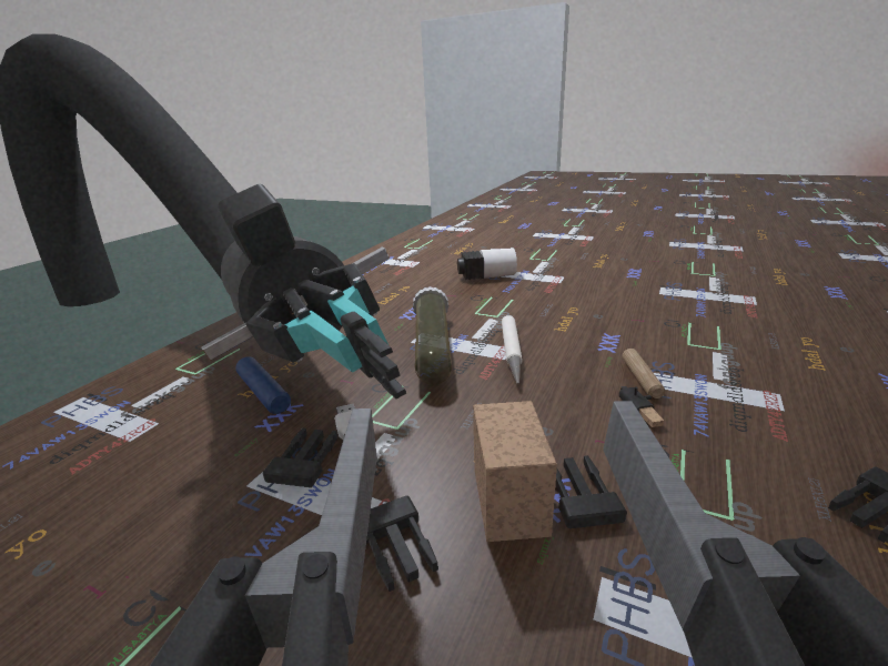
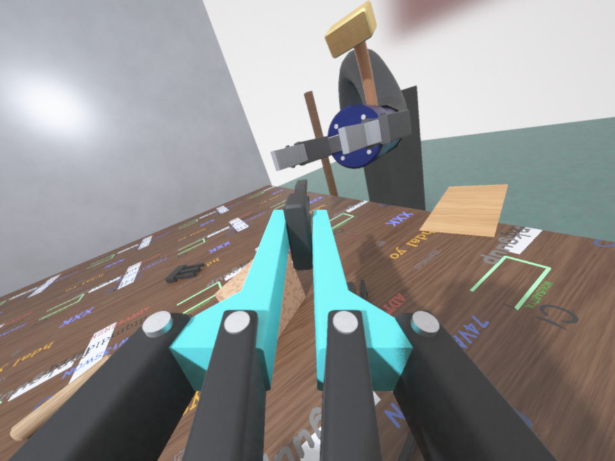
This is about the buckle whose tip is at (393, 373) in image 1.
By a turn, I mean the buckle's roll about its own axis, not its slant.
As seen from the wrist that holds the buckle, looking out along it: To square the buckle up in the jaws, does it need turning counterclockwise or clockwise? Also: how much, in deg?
6° clockwise
